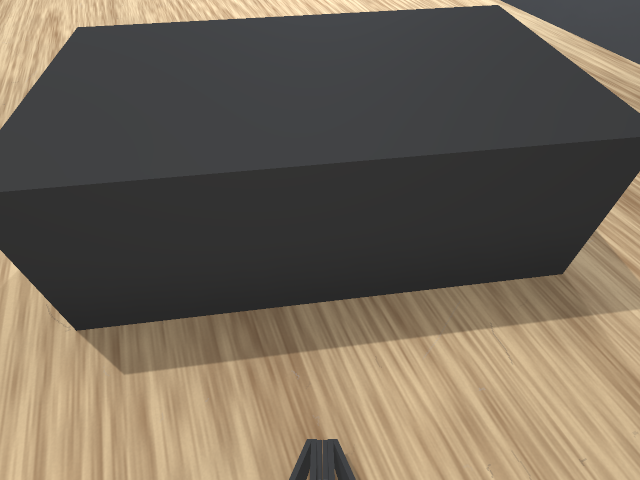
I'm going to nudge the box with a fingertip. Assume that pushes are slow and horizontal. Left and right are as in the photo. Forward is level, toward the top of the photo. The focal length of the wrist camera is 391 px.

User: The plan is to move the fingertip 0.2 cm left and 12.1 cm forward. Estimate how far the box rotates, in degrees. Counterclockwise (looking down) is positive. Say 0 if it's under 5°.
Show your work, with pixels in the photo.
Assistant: The push goes from [322, 450] to [318, 189].
In the photo, it goes mostly up.
The center of mass is at [313, 147]. Projected to the push's height, it's at [314, 197].
The push's line passes through the center of mass.
Pushing up, through the center of mass, slides it with almost no turn.
Answer: 0

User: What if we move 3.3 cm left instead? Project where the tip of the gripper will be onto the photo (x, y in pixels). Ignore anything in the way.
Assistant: [215, 450]

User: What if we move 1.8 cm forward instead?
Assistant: [322, 391]

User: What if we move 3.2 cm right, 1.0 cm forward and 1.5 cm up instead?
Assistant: [431, 398]

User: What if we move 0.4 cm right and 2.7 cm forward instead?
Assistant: [333, 366]

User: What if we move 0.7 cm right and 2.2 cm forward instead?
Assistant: [342, 380]
